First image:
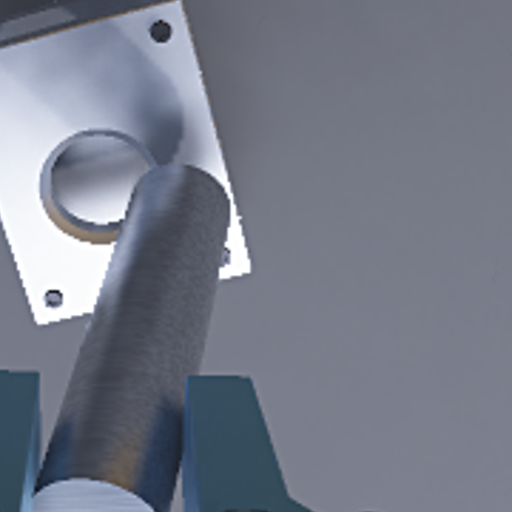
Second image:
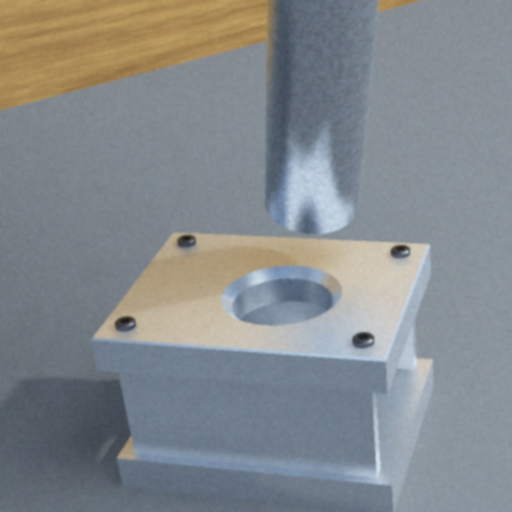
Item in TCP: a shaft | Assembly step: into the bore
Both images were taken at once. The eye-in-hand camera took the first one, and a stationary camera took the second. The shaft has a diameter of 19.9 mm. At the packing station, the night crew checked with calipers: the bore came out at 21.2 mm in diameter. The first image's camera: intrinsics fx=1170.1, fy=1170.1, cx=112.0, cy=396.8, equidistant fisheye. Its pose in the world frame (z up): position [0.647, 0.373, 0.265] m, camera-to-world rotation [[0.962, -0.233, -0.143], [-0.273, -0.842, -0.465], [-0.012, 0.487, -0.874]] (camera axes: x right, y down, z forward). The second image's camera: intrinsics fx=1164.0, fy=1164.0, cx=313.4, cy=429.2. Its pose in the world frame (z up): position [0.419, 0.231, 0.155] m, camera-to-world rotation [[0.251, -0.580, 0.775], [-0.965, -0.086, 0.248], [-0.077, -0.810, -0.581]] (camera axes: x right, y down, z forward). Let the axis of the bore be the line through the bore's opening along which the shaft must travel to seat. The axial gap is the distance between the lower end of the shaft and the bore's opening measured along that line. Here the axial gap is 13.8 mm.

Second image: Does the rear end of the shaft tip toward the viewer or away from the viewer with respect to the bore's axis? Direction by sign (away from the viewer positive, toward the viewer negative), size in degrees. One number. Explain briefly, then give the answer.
If it were straight, the shaft would be seen about 66° from end-on
It's seen about 49° from end-on
Its rear end leans 66 - 49 = 17° toward the viewer, so its tip points away from the viewer
So: -17

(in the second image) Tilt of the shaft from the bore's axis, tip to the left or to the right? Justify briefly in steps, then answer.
Tip at (311, 201)
30 mm back along its center line: (318, 80)
If it were straight, that would be at (299, 59)
The difference has a component of 15.9 px to the right
At about 5.19 px/mm, that's 15.9 / 5.19 = 3.1 mm
Its rear end leans asin(3.1 / 30) = 6° that way, so its tip points to the left
So: Left

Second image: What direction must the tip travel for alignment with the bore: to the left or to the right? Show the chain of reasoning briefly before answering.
Tip at (311, 201), bore at (281, 294)
Gap along the axis ≈ 13.8 mm
Pushed straight in, it lands at (316, 260)
Its miss has a component of 38.3 px to the right
Scale that way ≈ 4.71 px/mm
Offset = 38.3 / 4.71 = 8.1 mm
So: Left

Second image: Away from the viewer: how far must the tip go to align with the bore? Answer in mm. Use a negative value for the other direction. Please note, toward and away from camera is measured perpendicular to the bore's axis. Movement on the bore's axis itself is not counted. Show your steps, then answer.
The second image: tip at (311, 201), bore at (281, 294)
The first image: tip at (181, 207), bore at (100, 187)
Let g be the gap along the axis, d the offset away from the second image's camera, and s the offset to the right in the second image
s ≈ 8.1 mm
In the second image it looks 18.6 mm out along the axis: 0.88 g + 0.48 d - 0.01 s = 18.6
In the first image it looks 15.8 mm across the axis (right is positive): 0.79 d + 0.61 s = 15.8
Solving: g = 13.7 mm, d = 13.7 mm
So: -13.7
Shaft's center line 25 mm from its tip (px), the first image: (160, 285)
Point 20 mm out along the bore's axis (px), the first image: (98, 222)
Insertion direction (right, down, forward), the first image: [0.01, -0.49, 0.87]
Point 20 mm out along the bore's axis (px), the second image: (272, 205)
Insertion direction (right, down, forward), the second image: [0.08, 0.81, 0.58]
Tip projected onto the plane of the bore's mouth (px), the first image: (178, 184)

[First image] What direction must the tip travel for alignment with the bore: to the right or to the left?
Left

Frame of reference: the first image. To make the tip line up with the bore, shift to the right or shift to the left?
Left
